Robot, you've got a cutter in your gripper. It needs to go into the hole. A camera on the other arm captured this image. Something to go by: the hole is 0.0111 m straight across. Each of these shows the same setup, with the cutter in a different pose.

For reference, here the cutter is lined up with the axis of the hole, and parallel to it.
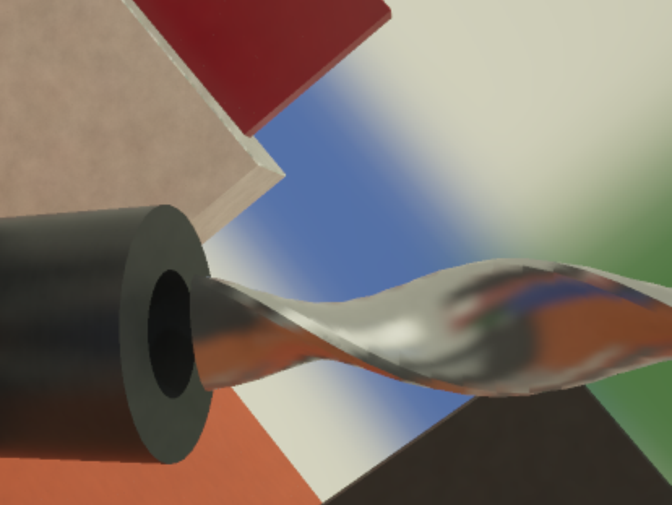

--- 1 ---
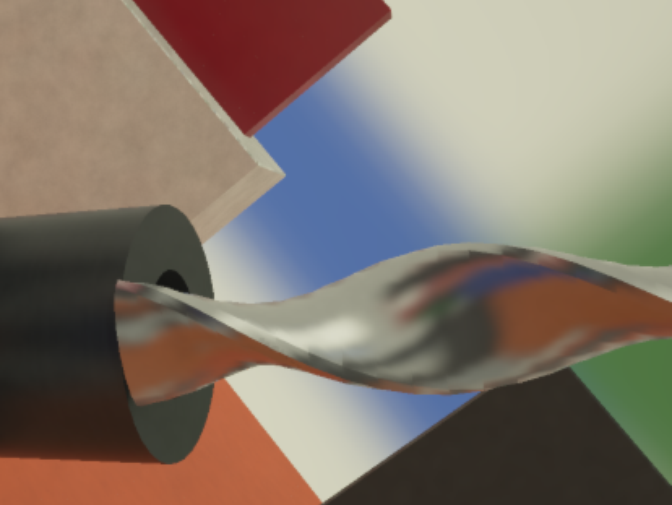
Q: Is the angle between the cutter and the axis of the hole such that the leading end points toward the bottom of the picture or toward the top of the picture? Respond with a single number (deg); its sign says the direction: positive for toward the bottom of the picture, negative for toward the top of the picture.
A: 3

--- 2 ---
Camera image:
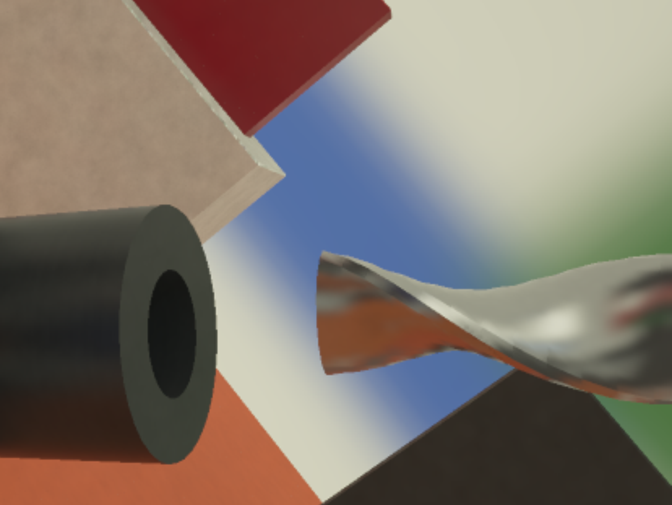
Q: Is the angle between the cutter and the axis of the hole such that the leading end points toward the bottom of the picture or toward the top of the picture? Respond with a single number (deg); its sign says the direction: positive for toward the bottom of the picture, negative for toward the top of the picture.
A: -4

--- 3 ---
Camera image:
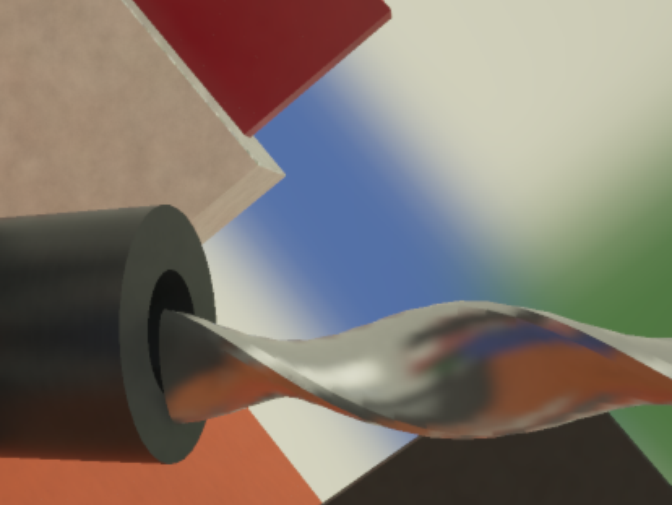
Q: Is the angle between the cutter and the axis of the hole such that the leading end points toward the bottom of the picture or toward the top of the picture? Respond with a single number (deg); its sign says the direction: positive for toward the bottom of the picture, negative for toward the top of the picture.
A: -1

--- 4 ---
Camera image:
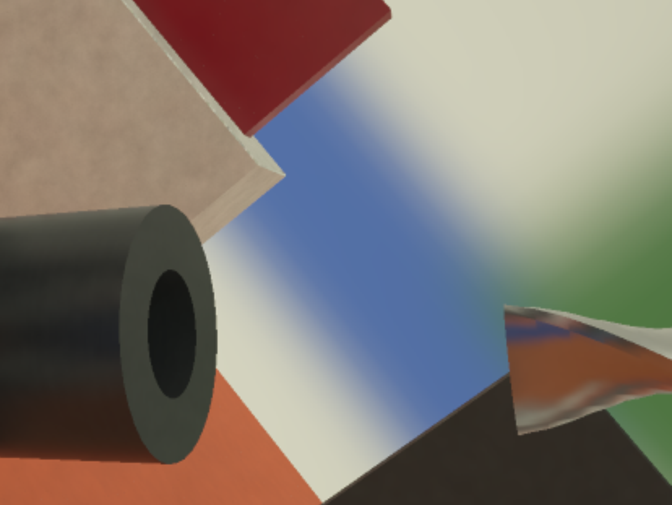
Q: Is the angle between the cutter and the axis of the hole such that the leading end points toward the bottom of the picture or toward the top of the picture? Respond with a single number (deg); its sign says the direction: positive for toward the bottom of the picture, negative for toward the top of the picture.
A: 4

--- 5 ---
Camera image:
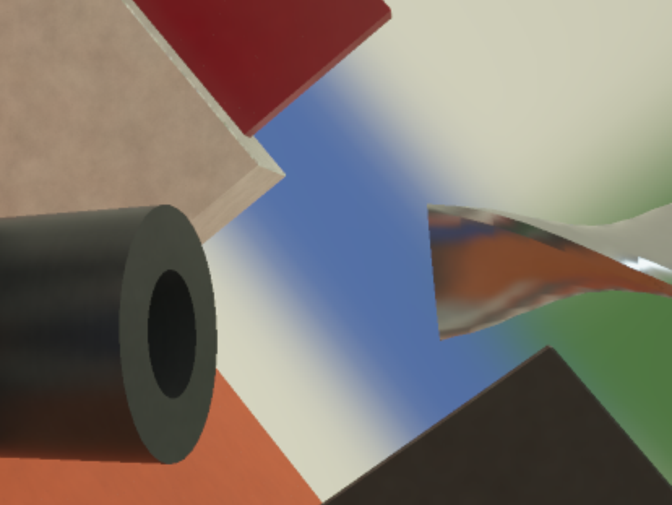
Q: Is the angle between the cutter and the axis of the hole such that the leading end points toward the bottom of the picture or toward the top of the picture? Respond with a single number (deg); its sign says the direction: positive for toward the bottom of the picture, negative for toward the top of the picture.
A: 3

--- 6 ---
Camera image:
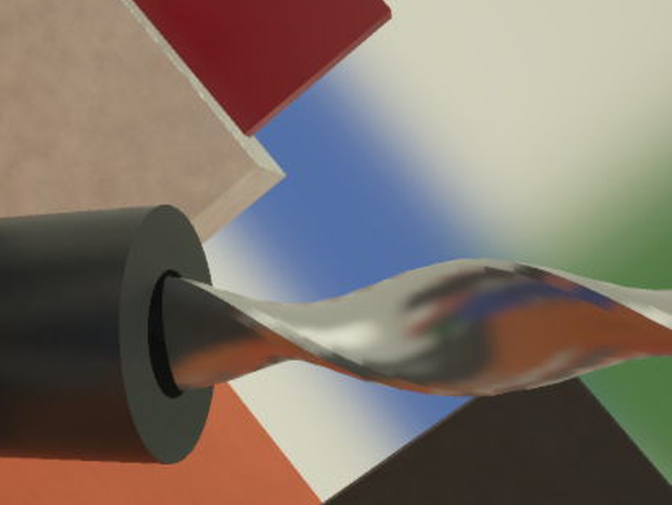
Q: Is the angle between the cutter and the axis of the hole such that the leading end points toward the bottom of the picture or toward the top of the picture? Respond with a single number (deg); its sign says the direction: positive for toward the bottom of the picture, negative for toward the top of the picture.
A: 0

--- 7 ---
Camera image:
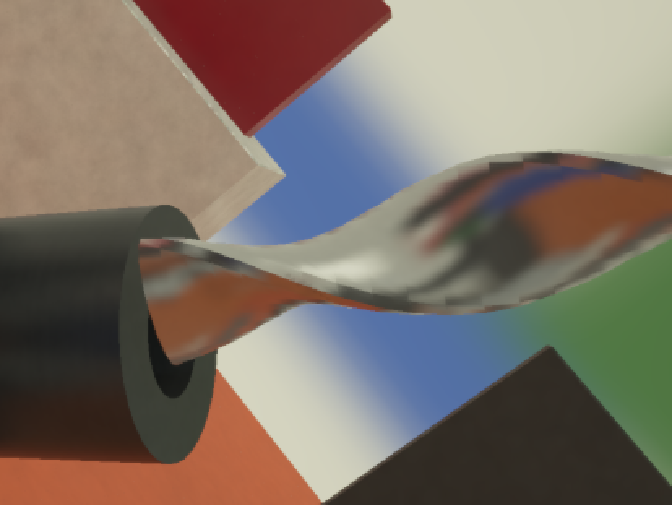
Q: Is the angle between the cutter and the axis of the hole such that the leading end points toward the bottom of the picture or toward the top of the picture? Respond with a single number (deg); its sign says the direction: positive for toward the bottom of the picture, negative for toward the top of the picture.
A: 9
